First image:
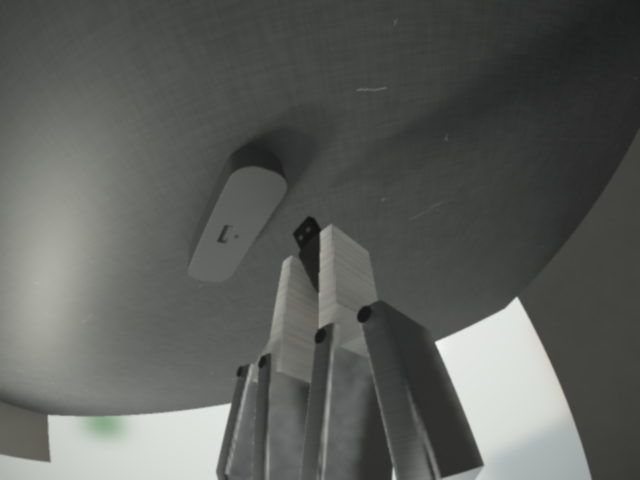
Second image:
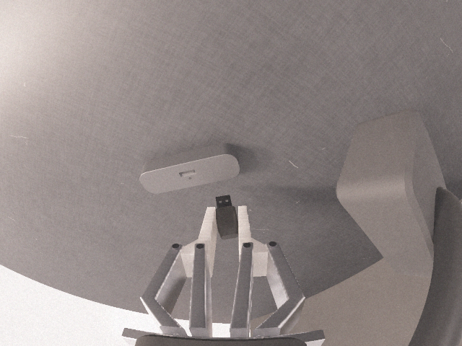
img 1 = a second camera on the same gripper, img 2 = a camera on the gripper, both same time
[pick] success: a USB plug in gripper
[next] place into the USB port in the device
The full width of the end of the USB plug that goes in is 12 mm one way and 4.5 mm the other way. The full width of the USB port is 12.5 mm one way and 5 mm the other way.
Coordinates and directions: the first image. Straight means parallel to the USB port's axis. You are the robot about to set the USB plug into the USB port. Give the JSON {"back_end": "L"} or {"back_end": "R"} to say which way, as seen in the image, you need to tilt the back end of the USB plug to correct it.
{"back_end": "L"}
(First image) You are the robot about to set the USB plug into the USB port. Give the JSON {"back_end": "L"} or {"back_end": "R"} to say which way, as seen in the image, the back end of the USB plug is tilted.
{"back_end": "R"}
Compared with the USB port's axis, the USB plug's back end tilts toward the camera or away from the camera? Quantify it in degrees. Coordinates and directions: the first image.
1° away
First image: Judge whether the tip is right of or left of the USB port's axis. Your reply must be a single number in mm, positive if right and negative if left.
35.8
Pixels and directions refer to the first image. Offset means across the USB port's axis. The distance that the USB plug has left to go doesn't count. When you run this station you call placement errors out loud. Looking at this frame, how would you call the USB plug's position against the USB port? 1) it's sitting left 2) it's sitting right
2
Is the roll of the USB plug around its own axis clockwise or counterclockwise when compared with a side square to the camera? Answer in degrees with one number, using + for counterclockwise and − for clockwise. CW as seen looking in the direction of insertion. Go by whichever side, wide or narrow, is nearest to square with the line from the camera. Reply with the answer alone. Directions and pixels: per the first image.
31
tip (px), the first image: x=303, y=225
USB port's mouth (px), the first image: x=225, y=234
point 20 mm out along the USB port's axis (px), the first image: x=228, y=270
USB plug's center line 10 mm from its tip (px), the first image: x=311, y=242
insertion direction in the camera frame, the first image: [-0.26, -0.77, 0.59]
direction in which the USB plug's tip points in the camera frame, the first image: [-0.40, -0.74, 0.54]
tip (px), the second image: x=222, y=197
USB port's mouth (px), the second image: x=187, y=173
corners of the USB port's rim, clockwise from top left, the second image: x=178, y=172, x=194, y=169, x=196, y=174, x=181, y=177
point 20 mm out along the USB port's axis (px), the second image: x=185, y=192
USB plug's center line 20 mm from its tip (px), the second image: x=226, y=218
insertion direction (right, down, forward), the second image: [-0.06, -0.69, 0.73]
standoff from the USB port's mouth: 4.5 mm
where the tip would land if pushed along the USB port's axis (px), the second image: x=222, y=193
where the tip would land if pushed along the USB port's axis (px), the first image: x=301, y=218
